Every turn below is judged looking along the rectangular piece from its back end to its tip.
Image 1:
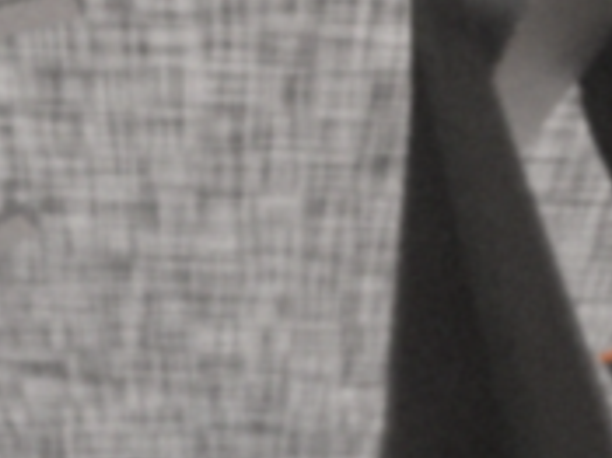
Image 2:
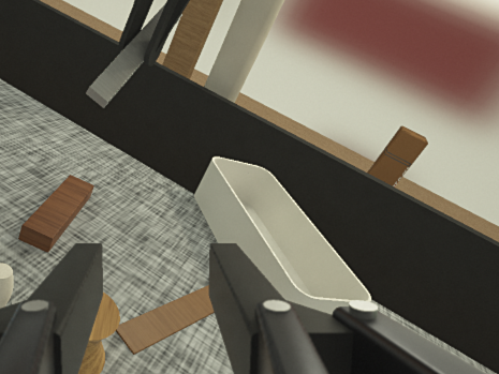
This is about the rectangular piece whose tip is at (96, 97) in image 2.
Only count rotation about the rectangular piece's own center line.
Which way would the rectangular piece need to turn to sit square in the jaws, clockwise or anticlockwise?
Clockwise

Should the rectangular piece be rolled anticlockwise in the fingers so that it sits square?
No
